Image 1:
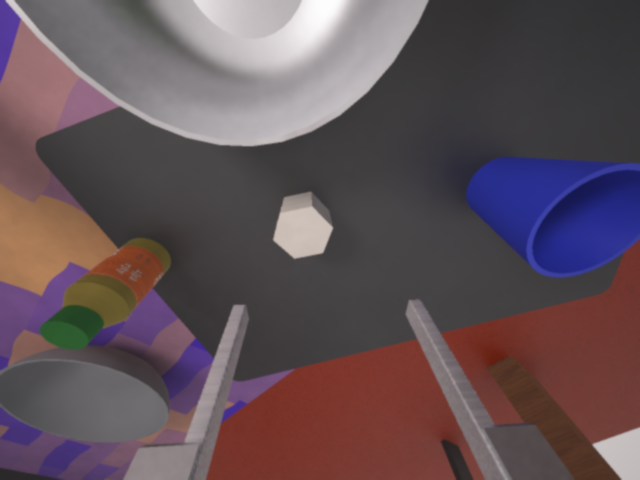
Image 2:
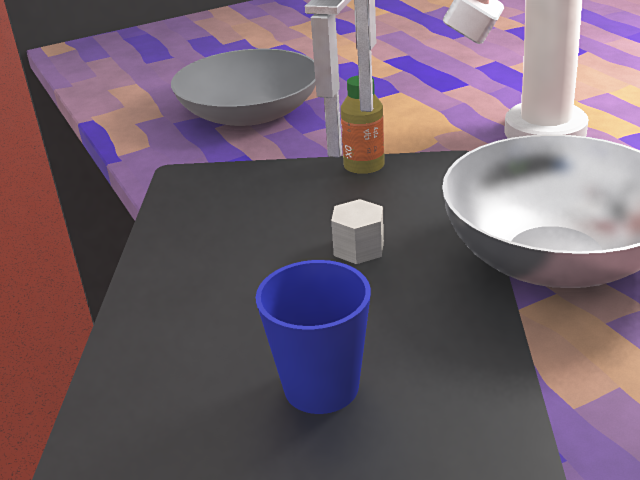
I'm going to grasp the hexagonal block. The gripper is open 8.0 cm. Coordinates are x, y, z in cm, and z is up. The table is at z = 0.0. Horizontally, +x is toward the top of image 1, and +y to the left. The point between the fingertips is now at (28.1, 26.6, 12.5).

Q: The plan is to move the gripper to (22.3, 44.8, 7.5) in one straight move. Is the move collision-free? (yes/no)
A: no

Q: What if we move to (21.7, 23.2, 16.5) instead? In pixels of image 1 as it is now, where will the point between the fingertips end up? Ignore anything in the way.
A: (401, 460)

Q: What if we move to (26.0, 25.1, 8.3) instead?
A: (345, 285)

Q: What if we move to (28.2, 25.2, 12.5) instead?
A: (357, 305)

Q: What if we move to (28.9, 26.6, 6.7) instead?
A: (321, 238)

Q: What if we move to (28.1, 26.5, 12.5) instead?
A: (331, 307)

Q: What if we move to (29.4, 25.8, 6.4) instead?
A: (333, 230)

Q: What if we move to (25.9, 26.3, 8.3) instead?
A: (328, 286)

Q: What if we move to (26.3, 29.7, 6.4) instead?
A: (281, 267)
